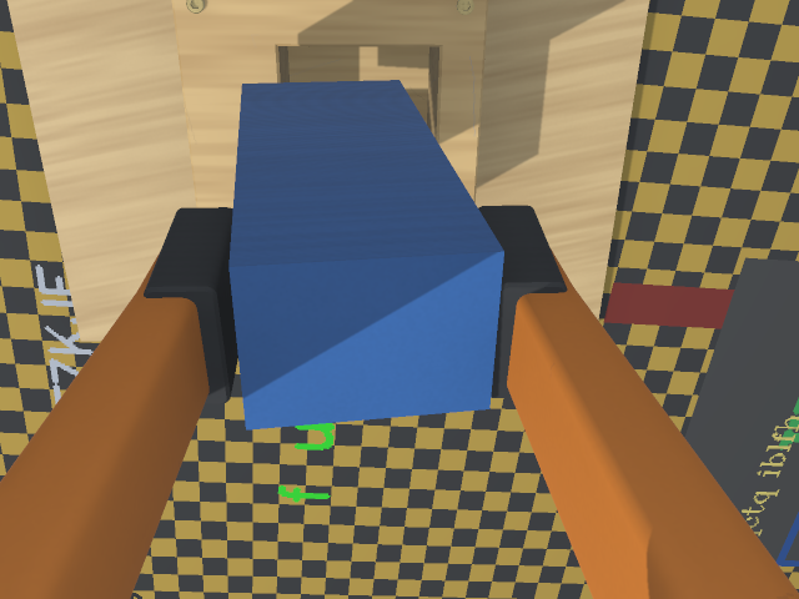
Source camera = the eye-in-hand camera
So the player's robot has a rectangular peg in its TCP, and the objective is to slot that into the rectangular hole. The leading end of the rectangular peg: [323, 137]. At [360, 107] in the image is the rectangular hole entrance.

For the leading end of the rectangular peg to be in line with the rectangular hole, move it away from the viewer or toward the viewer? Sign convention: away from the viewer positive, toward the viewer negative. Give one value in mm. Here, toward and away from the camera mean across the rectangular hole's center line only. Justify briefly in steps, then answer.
Leading end at [323, 137], rectangular hole at [360, 107]
Gap along the axis ≈ 14.0 mm
Pushed straight in, it lands at [325, 120]
Its miss has a component of 14.8 px away from the viewer
Scale that way ≈ 4.01 px/mm
Offset = 14.8 / 4.01 = 3.7 mm
Final answer: -3.7
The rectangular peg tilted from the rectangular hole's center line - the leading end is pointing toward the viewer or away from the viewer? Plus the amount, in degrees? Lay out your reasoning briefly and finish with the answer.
If it were straight, the rectangular peg would be seen about 17° from end-on
It's seen about 18° from end-on
Its rear end leans 18 - 17 = 1° away from the viewer, so its leading end points toward the viewer
Final answer: 1 degree toward
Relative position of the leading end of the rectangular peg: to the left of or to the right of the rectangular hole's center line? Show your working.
Leading end at [323, 137], rectangular hole at [360, 107]
Gap along the axis ≈ 14.0 mm
Pushed straight in, it lands at [325, 120]
Its miss has a component of 33.9 px to the left
Scale that way ≈ 4.07 px/mm
Offset = 33.9 / 4.07 = 8.3 mm
Final answer: left
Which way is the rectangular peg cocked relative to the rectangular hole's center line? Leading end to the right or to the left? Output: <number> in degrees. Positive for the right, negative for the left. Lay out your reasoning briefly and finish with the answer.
Leading end at [323, 137]
50 mm back along its center line: [344, 227]
If it were straight, that would be at [314, 223]
The difference has a component of 29.7 px to the right
At about 5.71 px/mm, that's 29.7 / 5.71 = 5.2 mm
Its rear end leans asin(5.2 / 50) = 6° that way, so its leading end points to the left
Final answer: -6
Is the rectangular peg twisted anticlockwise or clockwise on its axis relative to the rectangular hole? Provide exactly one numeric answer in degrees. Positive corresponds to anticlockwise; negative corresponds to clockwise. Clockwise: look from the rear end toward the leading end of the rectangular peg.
0
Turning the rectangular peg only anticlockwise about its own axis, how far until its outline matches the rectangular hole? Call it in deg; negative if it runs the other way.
0
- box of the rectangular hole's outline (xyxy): [278, 46, 439, 164]
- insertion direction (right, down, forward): [-0.05, -0.48, 0.87]
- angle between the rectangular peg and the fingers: 7 degrees
